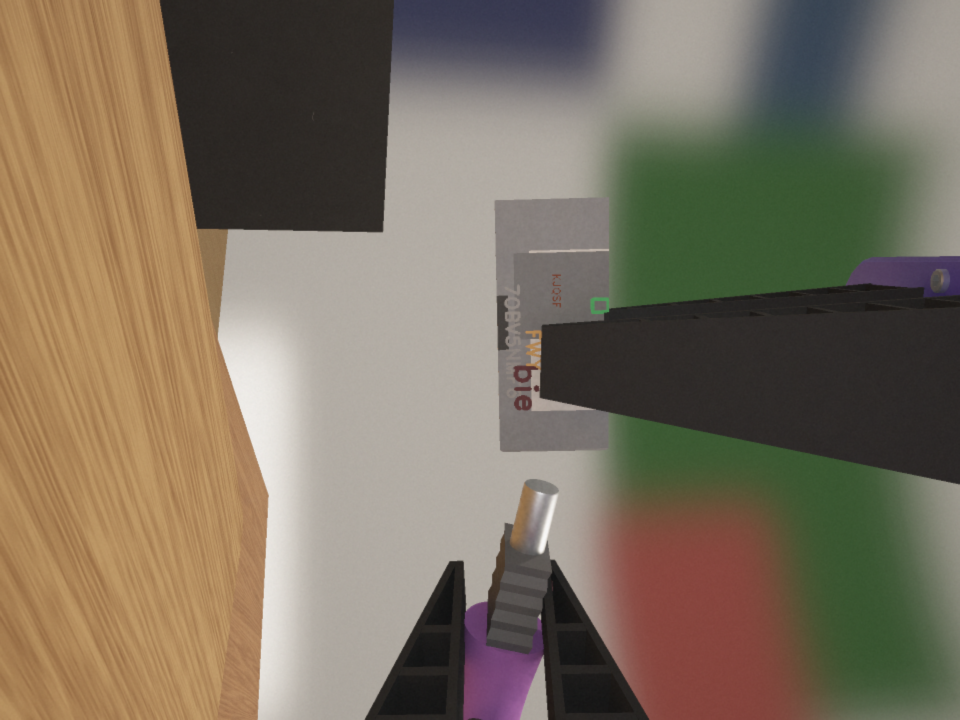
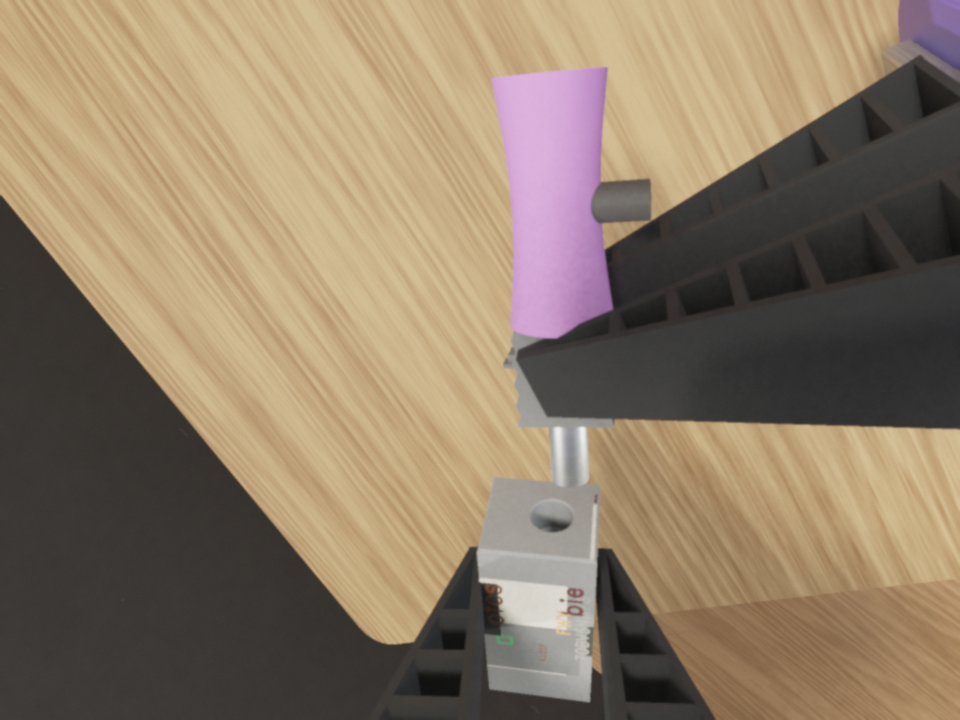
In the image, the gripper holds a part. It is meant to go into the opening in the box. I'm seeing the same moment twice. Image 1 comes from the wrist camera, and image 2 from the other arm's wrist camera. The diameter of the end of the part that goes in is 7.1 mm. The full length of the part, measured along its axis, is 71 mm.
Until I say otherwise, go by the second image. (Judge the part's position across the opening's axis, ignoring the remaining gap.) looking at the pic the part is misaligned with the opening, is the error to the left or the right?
to the right
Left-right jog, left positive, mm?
3.4 mm
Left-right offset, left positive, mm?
-3.4 mm
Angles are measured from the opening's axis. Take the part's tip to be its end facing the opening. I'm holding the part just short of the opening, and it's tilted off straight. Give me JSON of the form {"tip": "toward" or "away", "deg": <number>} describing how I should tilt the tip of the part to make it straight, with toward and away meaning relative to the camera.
{"tip": "away", "deg": 14.0}
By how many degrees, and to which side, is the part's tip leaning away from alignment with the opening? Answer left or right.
3.3 degrees, right
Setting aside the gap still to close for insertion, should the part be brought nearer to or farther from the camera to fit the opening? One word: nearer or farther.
nearer
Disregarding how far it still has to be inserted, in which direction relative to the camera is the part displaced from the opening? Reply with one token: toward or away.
away
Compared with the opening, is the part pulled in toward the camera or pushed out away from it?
Pushed out
